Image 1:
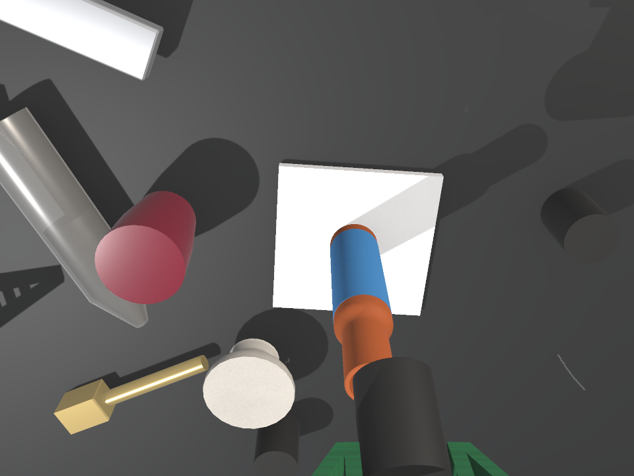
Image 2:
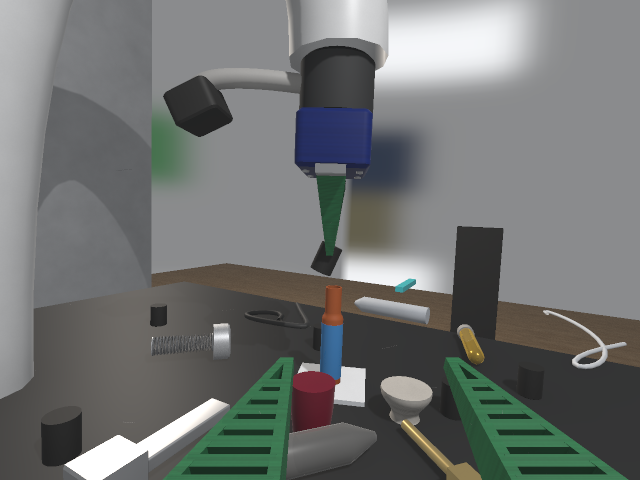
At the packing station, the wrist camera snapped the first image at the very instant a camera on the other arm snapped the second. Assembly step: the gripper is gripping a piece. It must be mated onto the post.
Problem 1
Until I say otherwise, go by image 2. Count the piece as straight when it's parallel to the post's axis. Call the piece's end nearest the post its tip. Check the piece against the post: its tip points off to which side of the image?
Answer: Left

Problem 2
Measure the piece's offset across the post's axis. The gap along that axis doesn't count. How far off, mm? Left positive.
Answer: 10.8 mm

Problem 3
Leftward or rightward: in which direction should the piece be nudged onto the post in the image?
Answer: Rightward

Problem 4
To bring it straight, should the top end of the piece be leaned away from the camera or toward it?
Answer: Lean it 2 degrees toward the camera.

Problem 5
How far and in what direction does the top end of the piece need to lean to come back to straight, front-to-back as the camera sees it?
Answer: 2° toward the camera

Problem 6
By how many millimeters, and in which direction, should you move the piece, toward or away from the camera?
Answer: 3.8 mm toward the camera

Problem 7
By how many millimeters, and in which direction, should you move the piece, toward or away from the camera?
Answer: 3.8 mm toward the camera
